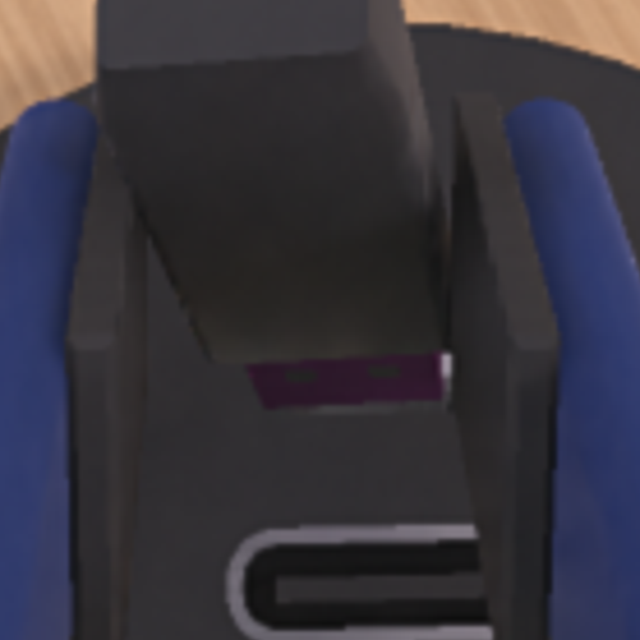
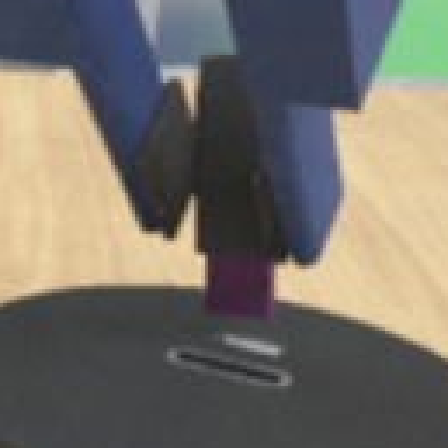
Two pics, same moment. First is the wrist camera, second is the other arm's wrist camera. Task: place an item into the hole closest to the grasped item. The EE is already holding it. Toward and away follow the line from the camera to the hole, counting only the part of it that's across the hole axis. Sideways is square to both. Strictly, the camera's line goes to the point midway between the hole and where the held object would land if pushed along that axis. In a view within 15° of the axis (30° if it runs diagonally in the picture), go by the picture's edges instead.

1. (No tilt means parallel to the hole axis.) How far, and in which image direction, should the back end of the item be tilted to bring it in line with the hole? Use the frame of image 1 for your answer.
9° to the right
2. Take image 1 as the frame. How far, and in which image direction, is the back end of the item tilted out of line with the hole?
9° to the left
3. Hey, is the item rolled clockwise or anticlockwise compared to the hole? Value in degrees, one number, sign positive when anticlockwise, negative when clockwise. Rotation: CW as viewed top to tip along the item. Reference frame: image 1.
-1
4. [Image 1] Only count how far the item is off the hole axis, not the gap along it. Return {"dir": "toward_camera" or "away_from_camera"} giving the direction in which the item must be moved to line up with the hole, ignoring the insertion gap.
{"dir": "away_from_camera"}
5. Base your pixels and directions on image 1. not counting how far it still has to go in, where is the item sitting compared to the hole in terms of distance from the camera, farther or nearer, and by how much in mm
nearer, 2.3 mm
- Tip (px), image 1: (352, 372)
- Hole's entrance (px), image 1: (383, 375)
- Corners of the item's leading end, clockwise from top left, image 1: (262, 345), (442, 334), (445, 401), (262, 410)
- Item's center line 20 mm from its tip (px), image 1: (311, 246)
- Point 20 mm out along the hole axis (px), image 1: (397, 265)
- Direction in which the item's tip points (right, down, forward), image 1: [0.16, 0.56, 0.81]
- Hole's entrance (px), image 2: (250, 342)
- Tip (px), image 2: (239, 313)
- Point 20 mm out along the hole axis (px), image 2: (267, 245)
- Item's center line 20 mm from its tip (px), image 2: (241, 211)
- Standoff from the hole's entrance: 0.63 cm
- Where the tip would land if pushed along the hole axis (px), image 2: (234, 343)
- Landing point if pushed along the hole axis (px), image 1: (350, 403)
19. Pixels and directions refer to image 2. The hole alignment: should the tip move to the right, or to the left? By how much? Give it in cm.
0.28 cm right
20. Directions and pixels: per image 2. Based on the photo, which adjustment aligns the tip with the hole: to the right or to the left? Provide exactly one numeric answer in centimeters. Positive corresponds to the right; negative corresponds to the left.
+0.28
